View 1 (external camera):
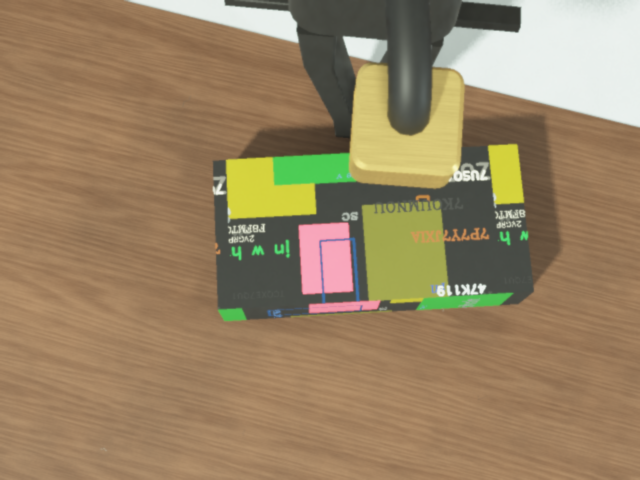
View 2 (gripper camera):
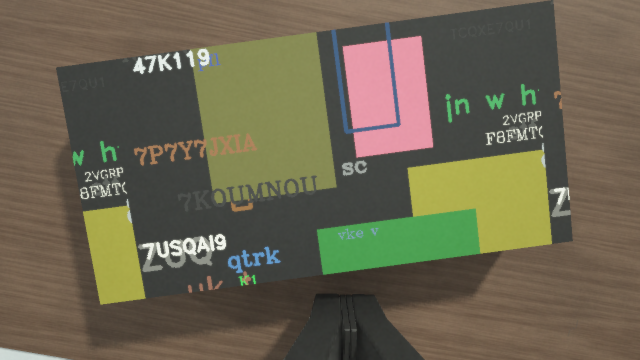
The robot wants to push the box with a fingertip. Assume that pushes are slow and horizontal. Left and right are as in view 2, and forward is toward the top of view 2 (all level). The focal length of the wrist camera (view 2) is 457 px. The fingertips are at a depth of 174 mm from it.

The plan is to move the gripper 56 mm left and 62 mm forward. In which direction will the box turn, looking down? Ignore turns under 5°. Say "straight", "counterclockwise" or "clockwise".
clockwise

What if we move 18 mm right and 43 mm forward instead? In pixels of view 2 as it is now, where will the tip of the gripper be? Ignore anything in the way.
(393, 212)
